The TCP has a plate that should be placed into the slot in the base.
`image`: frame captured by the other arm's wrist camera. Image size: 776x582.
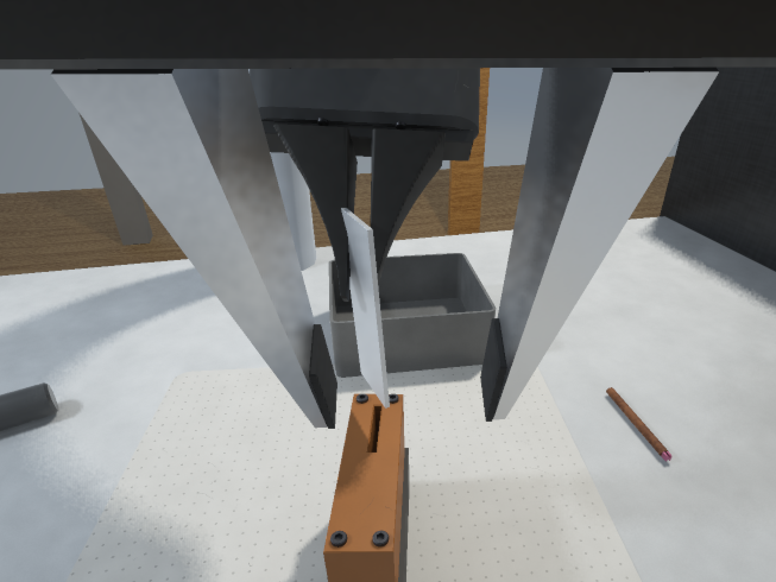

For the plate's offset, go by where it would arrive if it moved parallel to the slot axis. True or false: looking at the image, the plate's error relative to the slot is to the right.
True

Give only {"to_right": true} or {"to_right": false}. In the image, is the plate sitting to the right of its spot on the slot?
{"to_right": true}

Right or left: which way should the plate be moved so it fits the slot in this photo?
left

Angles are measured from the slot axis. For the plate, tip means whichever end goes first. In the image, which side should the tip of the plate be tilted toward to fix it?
Left

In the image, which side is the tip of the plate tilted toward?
Right

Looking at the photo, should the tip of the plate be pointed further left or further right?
It should be pointed further left.

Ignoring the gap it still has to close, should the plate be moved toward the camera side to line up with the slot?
Yes

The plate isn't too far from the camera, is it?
Yes, it is.

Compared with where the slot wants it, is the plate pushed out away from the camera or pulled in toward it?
Pushed out

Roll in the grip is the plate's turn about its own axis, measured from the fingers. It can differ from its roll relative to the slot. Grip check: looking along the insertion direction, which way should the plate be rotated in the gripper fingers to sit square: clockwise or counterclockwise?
Clockwise

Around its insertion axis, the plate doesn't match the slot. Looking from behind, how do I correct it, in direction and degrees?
Clockwise by 27°

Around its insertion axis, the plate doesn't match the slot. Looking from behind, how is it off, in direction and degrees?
Counter-clockwise by 27°
